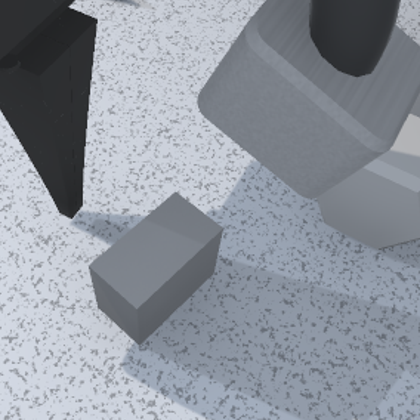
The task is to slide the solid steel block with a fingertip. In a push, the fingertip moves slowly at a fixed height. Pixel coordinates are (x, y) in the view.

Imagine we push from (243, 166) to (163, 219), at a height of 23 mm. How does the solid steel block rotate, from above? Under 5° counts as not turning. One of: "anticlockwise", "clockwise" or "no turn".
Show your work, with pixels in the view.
In the view, it goes mostly left.
The center of mass is at (157, 269). Projected to the push's height, it's at (157, 259).
The push's line passes above the center of mass.
Pushing left, above the center of mass, turns it counterclockwise.
Answer: anticlockwise
